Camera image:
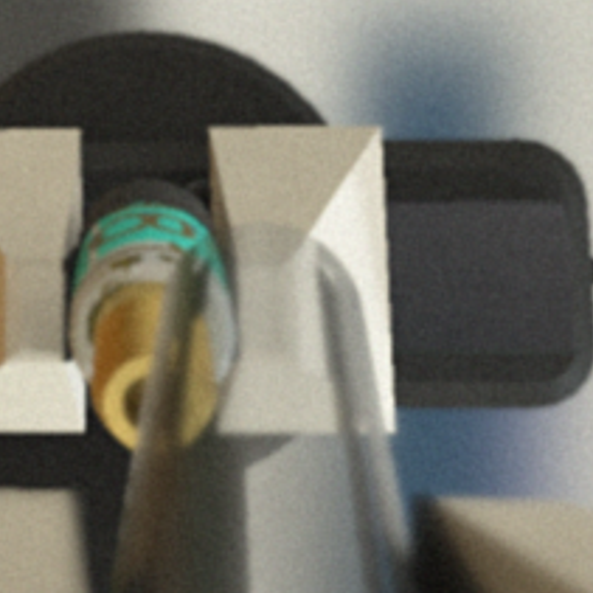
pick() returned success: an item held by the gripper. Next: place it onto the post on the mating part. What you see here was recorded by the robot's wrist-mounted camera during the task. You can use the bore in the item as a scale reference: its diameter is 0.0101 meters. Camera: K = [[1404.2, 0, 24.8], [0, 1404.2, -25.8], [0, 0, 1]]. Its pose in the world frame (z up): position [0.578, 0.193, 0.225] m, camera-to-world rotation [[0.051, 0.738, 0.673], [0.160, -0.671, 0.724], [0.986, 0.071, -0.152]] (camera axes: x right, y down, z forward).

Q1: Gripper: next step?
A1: Swing the item's back end 5° right and 3° to the near side, pivoting on its leading end. Shift the item 8 mm left and 11 mm to the far side. Then push it straight on.
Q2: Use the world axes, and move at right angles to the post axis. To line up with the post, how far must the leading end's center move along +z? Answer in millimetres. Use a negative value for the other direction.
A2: -6
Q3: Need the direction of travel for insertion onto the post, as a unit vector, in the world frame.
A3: [0.60, 0.80, -0.08]
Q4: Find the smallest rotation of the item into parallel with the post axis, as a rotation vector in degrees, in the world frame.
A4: [-4, 3, -4]
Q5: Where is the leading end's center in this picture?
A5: [261, 316]
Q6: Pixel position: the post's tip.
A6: [154, 405]
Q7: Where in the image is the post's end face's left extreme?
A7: [104, 410]
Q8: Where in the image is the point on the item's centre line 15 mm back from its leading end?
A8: [261, 425]
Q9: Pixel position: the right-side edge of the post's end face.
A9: [204, 399]
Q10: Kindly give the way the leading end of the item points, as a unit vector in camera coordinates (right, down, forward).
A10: [0.16, -0.15, 0.97]
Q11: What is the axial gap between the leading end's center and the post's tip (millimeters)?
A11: 14 mm
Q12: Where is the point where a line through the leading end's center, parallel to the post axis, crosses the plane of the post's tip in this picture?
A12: [244, 254]
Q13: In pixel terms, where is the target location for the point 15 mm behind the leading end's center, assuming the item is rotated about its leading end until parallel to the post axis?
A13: [286, 410]
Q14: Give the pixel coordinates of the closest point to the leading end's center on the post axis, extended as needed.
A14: [157, 488]
